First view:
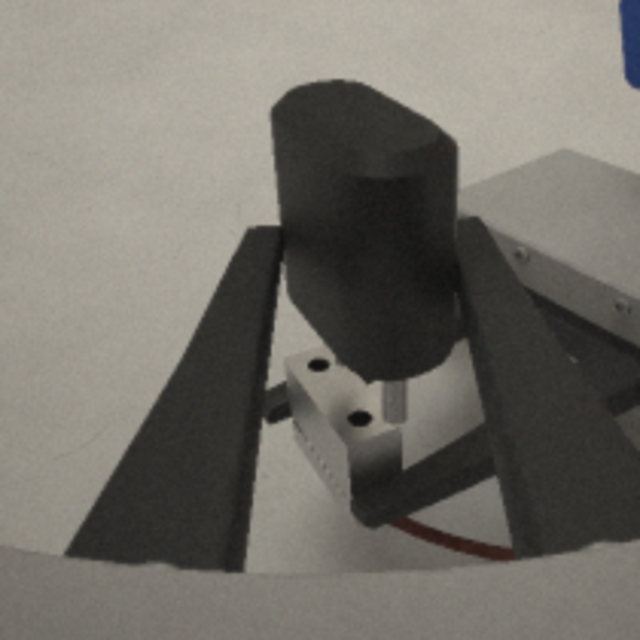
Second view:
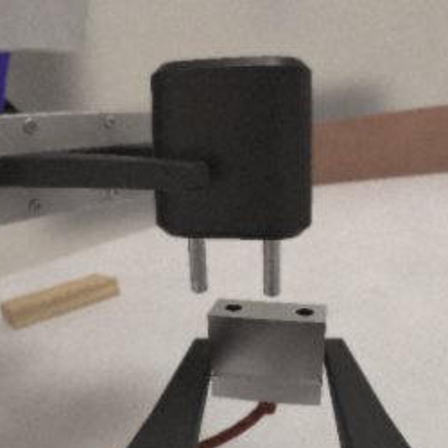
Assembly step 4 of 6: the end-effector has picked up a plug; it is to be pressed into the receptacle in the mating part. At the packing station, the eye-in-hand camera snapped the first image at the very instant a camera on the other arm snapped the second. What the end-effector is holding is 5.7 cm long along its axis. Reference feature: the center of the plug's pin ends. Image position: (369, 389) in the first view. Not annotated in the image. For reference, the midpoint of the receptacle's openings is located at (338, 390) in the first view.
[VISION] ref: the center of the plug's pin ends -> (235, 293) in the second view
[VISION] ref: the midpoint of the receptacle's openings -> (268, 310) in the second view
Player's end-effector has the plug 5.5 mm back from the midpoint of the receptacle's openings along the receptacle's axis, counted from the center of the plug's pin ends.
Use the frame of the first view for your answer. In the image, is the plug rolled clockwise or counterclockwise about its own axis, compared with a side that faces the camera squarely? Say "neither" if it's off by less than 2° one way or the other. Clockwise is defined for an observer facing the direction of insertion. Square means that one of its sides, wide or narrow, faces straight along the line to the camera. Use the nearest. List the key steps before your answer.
Across its tip, its midline runs from (359, 393) to (379, 385)
Square to the camera, that would run from (358, 390) to (380, 389)
So it's rolled about 27° counterclockwise
=> counterclockwise

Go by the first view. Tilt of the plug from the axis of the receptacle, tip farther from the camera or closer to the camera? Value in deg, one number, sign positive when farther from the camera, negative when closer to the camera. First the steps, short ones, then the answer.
If it were straight, the plug would be seen about 48° from end-on
It's seen about 47° from end-on
Its back end leans 48 - 47 = 1° closer to the camera, so its tip points farther from the camera
=> 1

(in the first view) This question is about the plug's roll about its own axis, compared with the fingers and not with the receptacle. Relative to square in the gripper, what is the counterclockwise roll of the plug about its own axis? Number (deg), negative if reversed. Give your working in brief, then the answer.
Across its tip, its midline runs from (359, 393) to (379, 385)
Square in the fingers, that would run from (358, 390) to (380, 389)
So it's rolled about 27° counterclockwise
=> 27

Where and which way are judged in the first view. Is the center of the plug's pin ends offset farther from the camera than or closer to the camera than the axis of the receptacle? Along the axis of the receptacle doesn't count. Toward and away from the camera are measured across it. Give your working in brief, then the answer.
The first view: tip at (369, 389), receptacle at (338, 390)
The second view: tip at (235, 293), receptacle at (268, 310)
Let g be the gap along the axis, d the offset away from the first view's camera, and s the offset to the right in the first view
s ≈ 6.0 mm
In the first view it looks -0.3 mm out along the axis: 0.74 g + 0.67 d - 0.02 s = -0.3
In the second view it looks 4.3 mm out along the axis: 0.91 g - 0.22 d - 0.35 s = 4.3
Solving: g = 5.5 mm, d = -6.3 mm
=> closer
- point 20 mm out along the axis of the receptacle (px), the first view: (331, 312)
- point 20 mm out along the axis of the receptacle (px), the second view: (269, 236)
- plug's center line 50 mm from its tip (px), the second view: (230, 91)
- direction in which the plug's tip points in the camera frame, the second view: [0.01, 0.98, 0.20]
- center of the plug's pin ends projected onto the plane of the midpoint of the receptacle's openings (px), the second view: (235, 312)
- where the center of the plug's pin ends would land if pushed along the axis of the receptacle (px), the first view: (370, 409)
